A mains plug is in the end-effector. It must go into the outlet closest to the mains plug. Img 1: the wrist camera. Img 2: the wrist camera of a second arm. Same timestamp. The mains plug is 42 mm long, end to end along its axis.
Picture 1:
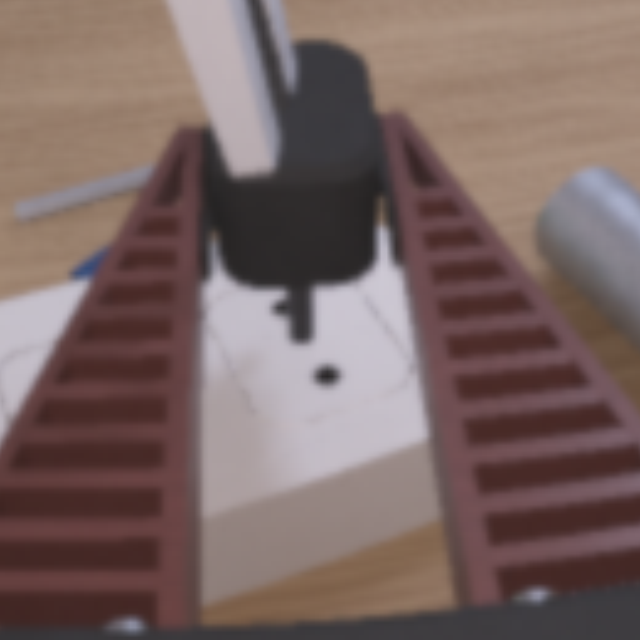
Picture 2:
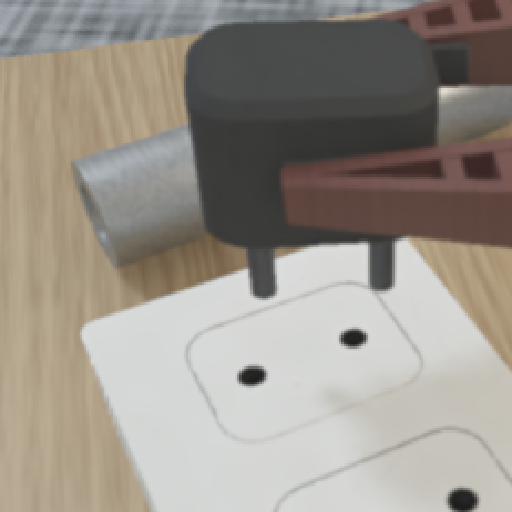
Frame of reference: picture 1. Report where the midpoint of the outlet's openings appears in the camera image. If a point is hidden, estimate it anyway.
(305, 341)
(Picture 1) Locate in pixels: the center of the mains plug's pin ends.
(298, 295)
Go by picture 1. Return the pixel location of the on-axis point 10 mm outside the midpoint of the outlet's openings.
(302, 301)
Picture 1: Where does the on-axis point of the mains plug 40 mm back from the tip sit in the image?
(292, 108)
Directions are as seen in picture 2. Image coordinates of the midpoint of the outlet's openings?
(303, 356)
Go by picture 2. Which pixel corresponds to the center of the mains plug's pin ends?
(323, 289)
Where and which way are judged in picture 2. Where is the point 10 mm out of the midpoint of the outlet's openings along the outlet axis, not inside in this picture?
(297, 316)
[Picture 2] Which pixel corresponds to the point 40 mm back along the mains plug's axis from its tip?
(311, 68)
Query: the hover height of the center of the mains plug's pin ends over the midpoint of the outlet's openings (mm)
16.0 mm
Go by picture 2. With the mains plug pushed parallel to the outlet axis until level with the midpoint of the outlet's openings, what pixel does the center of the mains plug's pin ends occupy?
(331, 356)
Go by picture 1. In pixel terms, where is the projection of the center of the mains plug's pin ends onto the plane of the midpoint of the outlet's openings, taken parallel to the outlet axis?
(303, 360)
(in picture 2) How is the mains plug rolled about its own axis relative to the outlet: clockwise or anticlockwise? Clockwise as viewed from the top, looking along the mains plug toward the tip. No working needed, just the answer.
Clockwise
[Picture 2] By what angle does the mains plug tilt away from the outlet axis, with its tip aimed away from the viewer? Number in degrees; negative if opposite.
-1
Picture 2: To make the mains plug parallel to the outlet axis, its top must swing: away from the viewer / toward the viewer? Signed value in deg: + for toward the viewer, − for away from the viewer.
1
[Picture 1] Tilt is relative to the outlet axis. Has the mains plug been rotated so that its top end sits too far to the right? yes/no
yes
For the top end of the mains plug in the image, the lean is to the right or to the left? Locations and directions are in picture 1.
right
